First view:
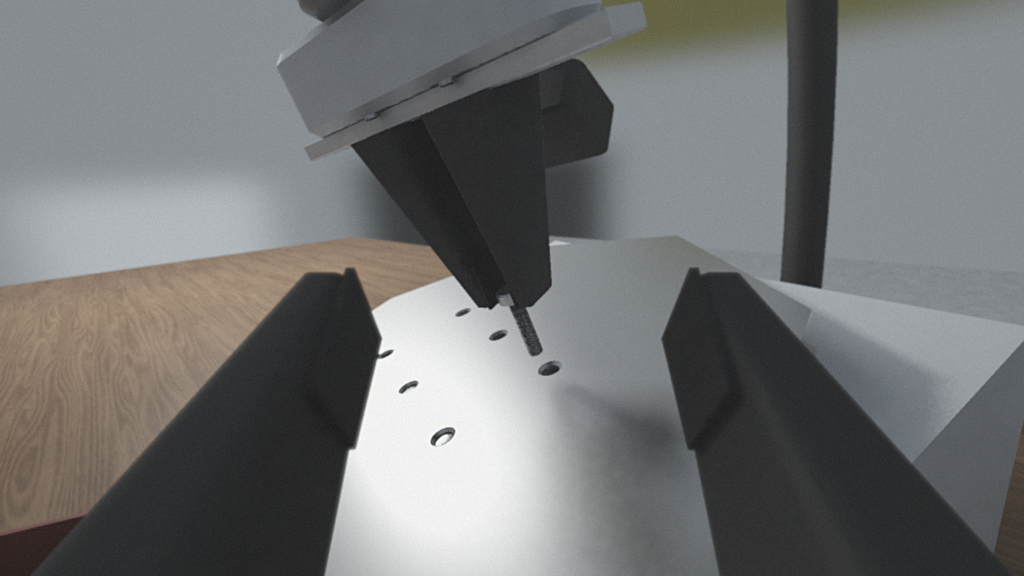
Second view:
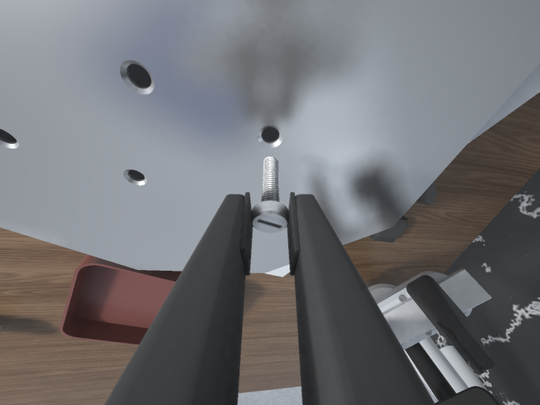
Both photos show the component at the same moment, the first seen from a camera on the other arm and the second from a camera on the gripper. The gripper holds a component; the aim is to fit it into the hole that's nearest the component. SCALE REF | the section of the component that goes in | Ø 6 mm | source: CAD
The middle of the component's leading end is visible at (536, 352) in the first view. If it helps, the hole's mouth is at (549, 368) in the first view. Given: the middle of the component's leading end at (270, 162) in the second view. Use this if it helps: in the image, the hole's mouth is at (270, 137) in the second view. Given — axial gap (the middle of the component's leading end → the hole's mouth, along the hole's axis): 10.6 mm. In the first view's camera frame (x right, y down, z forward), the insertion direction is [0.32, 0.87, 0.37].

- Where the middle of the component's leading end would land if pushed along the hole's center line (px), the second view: (270, 146)
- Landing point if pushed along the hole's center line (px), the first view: (544, 374)
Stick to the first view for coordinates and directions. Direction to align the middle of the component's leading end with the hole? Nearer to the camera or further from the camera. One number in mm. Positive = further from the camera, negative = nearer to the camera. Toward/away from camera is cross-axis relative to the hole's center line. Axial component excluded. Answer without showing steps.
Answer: 3
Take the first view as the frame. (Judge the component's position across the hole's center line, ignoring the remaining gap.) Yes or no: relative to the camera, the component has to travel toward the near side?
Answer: No
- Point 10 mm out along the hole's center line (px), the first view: (542, 347)
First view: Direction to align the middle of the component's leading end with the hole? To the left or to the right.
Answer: Right
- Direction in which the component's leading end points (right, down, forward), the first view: [0.35, 0.86, 0.37]
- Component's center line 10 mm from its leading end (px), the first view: (527, 330)
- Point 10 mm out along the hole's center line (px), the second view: (270, 152)
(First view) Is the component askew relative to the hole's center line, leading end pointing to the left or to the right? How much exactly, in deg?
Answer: 1.4 degrees right
